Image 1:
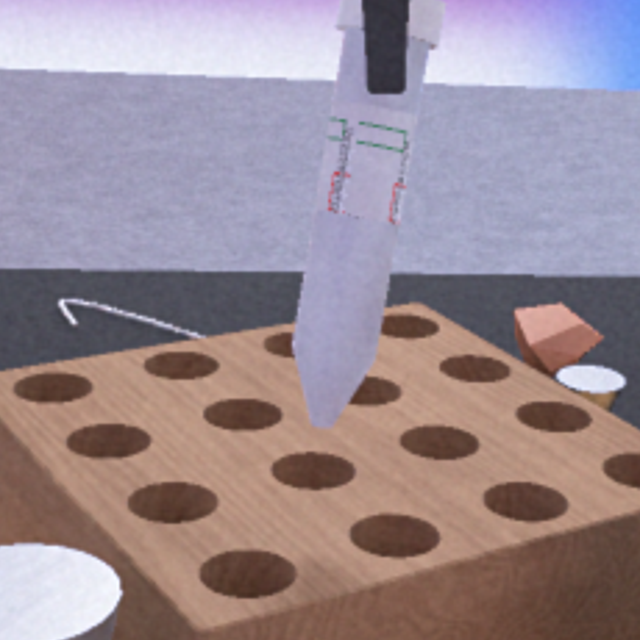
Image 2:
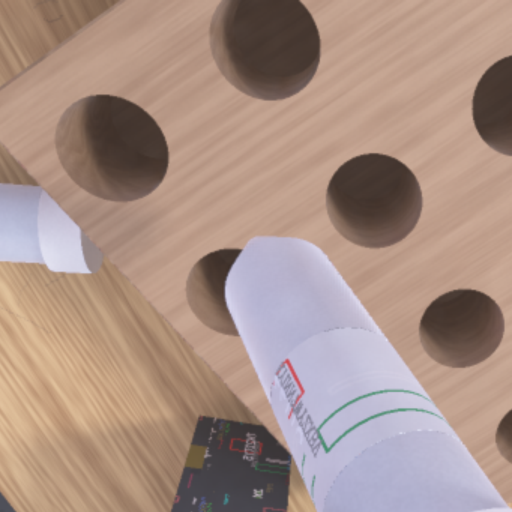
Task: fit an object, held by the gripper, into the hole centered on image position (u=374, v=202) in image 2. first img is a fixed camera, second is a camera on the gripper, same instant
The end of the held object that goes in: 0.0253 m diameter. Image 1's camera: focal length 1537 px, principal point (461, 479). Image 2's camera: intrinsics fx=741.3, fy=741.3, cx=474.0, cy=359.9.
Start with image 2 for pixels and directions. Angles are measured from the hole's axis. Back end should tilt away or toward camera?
toward

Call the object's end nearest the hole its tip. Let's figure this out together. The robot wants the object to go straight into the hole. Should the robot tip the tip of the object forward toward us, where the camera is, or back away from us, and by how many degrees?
Back away from us, 6 degrees.

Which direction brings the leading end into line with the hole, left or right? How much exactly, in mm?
Right, 30 mm

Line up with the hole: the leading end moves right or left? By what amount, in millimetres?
Right, 30 mm

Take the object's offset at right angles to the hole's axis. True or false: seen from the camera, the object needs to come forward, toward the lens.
True

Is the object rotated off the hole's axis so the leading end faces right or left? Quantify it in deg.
Left, 17 degrees

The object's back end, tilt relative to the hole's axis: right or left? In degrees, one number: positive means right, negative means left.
17
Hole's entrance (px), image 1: (313, 470)
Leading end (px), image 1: (321, 426)
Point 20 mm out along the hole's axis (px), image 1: (315, 415)
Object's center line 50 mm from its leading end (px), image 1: (349, 262)
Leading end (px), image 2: (258, 247)
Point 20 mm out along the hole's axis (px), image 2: (378, 221)
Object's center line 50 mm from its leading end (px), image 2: (316, 348)
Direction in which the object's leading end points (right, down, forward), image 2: [-0.45, -0.52, 0.73]
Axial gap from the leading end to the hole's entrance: 30 mm
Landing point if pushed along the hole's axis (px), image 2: (267, 214)
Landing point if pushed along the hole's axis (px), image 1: (318, 514)

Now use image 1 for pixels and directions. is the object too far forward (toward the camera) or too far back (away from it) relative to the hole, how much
too far forward, 31 mm
